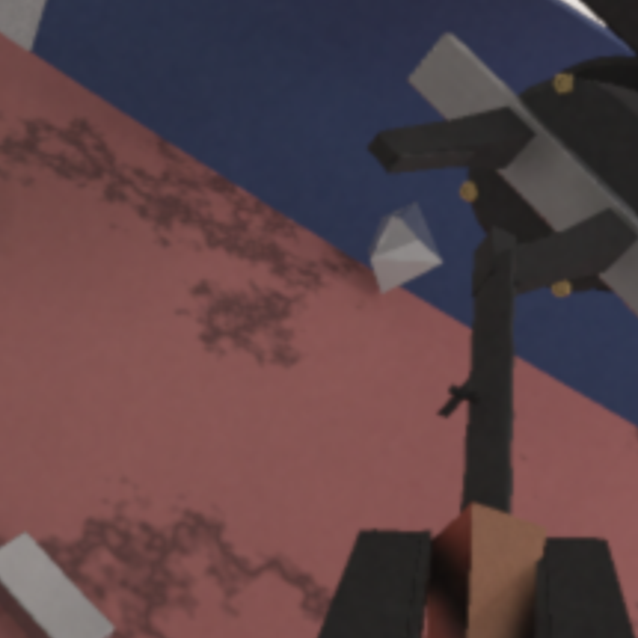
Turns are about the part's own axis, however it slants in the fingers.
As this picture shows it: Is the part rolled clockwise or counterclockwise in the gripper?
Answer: Clockwise
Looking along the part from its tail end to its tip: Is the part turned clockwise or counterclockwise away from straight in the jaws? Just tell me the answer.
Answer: Clockwise
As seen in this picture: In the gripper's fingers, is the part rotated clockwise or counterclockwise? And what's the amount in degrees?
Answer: 29° clockwise
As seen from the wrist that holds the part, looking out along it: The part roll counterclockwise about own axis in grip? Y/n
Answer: No
